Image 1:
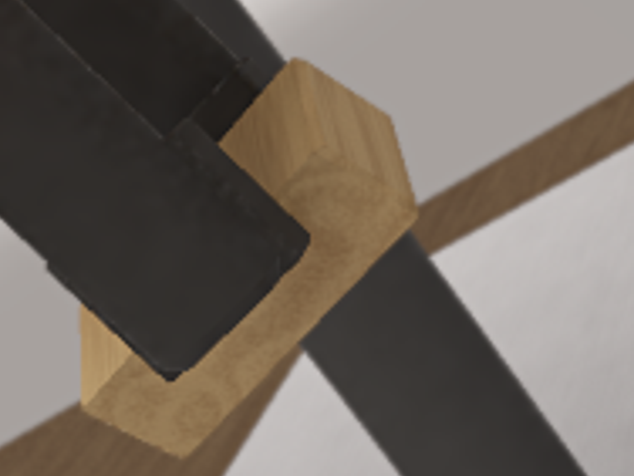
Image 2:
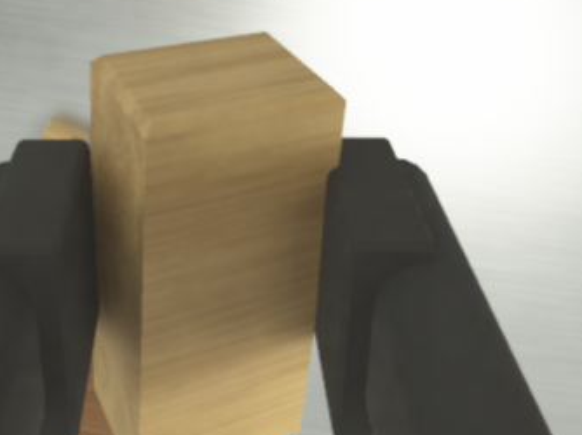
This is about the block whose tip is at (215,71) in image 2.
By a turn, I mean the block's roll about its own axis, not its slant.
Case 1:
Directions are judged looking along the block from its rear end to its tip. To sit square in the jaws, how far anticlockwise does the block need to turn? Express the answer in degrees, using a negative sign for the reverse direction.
24

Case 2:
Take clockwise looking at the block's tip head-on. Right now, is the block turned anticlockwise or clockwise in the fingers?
anticlockwise

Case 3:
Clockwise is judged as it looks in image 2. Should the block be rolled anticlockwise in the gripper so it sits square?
no
